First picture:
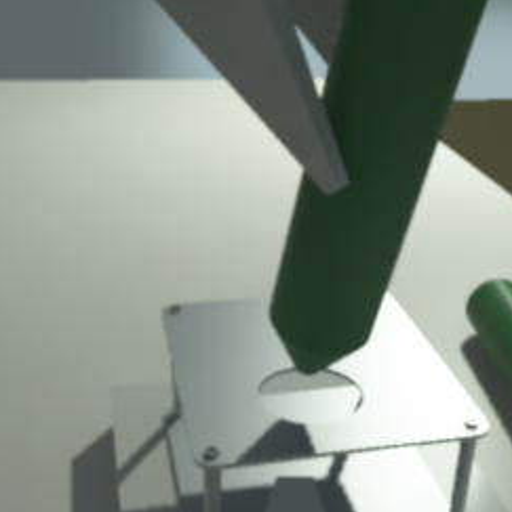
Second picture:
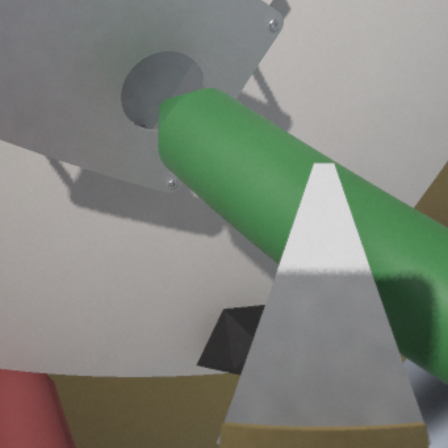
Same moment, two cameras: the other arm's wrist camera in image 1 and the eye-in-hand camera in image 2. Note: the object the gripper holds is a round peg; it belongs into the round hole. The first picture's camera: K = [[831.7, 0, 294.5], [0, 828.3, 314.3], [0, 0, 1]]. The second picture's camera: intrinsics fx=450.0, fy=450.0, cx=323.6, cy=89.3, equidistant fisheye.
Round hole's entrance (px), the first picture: (310, 393)
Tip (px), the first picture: (306, 367)
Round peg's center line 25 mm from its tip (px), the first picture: (324, 305)
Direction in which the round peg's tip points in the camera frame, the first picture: [-0.21, 0.77, 0.60]
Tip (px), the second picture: (168, 108)
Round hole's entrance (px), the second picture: (163, 93)
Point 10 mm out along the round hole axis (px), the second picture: (172, 105)
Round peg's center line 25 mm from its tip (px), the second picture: (208, 140)
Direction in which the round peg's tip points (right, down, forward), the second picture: [-0.75, -0.39, 0.53]
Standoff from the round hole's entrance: 1.0 cm
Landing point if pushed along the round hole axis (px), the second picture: (160, 96)
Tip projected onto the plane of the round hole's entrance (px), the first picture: (305, 393)

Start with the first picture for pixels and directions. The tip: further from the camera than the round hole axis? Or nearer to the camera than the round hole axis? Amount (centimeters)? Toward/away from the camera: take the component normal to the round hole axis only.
0.0 cm

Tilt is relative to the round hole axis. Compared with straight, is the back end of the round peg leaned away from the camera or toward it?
Toward the camera

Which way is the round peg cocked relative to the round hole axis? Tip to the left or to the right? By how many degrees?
10° left

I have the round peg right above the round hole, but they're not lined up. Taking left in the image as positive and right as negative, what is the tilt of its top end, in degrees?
-10°

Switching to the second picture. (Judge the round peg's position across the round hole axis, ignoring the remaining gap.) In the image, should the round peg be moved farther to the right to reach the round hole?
Yes

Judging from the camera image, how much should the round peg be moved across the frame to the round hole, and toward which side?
2 mm toward the right
